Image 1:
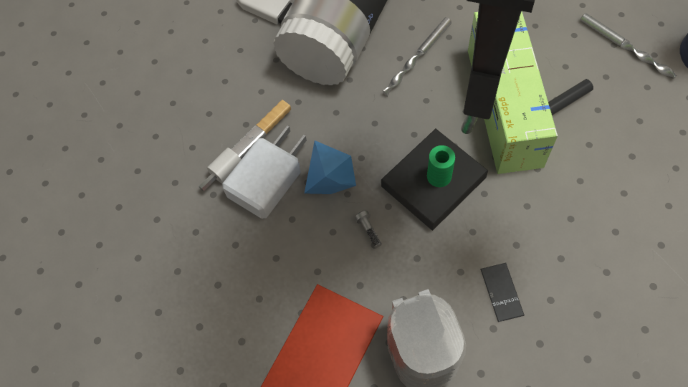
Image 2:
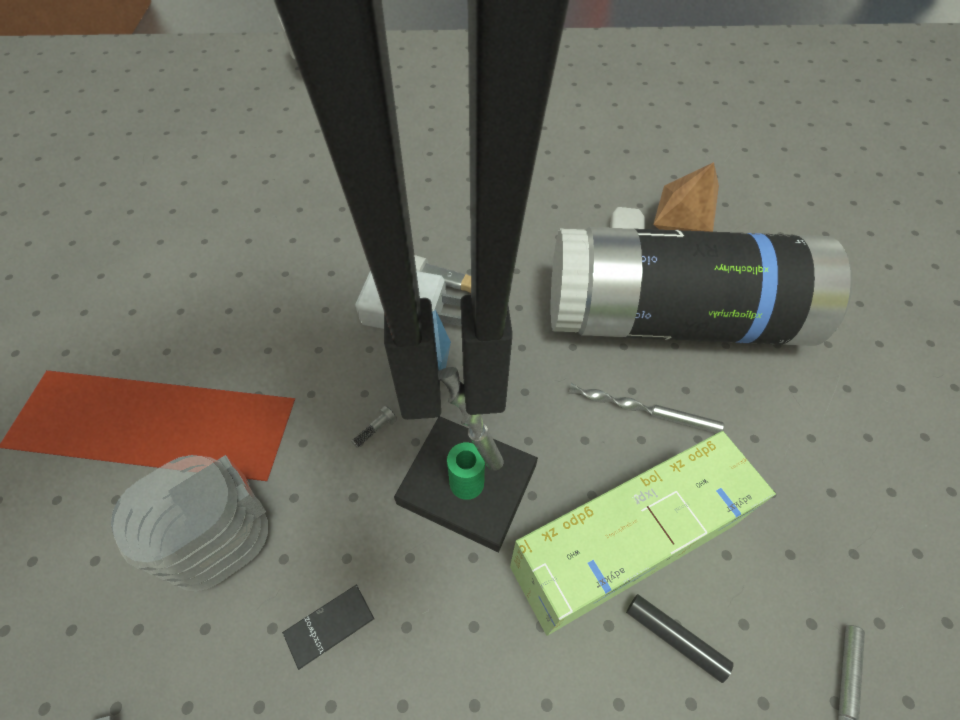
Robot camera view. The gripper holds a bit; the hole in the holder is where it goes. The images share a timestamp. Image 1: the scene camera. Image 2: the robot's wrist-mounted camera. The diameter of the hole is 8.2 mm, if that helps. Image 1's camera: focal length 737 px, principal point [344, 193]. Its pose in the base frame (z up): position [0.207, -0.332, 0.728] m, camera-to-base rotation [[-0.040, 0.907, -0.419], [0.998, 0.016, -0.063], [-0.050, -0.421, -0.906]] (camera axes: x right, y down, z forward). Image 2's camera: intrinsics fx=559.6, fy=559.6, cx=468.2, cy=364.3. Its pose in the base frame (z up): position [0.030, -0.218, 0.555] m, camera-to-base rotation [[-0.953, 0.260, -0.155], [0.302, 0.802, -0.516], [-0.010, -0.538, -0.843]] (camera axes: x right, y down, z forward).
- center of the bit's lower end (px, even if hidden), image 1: [466, 129]
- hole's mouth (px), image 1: [442, 156]
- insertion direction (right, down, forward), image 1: [0.05, 0.42, 0.91]
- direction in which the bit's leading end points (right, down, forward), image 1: [0.03, 0.22, 0.98]
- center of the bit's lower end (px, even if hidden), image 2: [495, 462]
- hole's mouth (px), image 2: [466, 459]
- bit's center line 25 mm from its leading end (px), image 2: [482, 439]
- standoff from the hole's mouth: 20 mm
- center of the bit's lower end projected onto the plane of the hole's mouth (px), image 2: [493, 482]
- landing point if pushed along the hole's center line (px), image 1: [463, 145]
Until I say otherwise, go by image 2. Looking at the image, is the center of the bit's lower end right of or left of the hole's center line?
right
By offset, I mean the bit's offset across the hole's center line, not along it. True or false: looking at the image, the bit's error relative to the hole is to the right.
True
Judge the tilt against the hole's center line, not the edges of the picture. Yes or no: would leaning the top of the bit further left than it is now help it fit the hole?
no
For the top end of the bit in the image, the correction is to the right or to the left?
right
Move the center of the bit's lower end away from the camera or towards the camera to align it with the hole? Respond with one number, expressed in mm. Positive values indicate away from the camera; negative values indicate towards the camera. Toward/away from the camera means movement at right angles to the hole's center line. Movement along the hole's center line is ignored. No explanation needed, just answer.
9
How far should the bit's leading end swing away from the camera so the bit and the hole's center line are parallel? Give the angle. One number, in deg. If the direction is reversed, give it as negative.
-5.6
